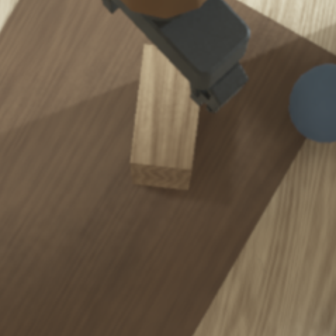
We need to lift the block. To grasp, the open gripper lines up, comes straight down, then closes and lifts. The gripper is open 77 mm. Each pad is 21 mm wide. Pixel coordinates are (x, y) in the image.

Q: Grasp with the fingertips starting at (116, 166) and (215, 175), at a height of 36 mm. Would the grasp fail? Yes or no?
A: No
